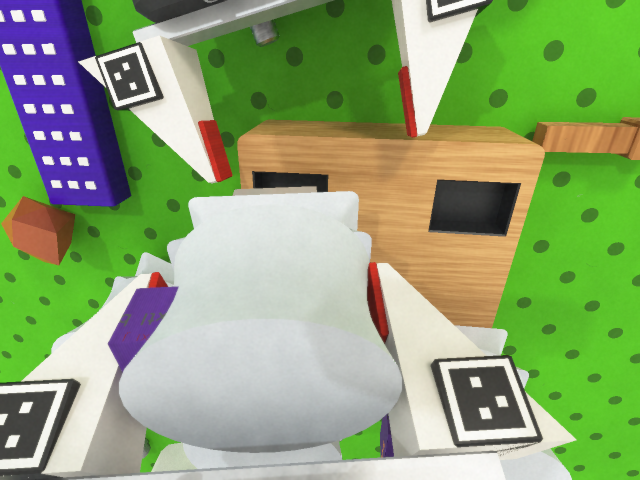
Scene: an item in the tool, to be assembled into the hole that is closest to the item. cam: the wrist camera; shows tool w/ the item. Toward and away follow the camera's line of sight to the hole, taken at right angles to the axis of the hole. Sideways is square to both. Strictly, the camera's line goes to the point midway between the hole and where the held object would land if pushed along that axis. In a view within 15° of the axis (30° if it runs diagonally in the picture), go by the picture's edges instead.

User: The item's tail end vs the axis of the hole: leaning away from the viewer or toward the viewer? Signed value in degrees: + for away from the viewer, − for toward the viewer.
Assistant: +2
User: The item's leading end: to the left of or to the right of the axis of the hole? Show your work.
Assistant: Leading end at (277, 211), hole at (290, 199)
Gap along the axis ≈ 14.9 mm
Pushed straight in, it lands at (285, 198)
Its miss has a component of 5.1 px to the left
Scale that way ≈ 2.4 px/mm
Offset = 5.1 / 2.4 = 2.1 mm
So: Left
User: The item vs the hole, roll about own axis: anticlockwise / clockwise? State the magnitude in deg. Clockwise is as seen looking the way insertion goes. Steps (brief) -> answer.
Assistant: Across its leading end, its midline runs from (240, 213) to (314, 210)
Matched to the hole, that would run from (240, 212) to (314, 210)
So it's rolled about 1° anticlockwise
So: 1 deg anticlockwise
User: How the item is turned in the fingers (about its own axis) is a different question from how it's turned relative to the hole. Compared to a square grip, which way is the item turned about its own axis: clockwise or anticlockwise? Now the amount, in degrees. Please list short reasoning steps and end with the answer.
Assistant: Across its leading end, its midline runs from (240, 213) to (314, 210)
Square in the fingers, that would run from (240, 213) to (314, 210)
So it's rolled about 0°
So: 0 deg
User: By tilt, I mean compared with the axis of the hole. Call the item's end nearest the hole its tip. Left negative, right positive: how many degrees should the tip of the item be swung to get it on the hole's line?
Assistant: 12°
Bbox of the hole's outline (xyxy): [253, 172, 326, 224]
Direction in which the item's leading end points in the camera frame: [-0.05, -0.58, 0.81]
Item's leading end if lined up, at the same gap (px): (283, 212)
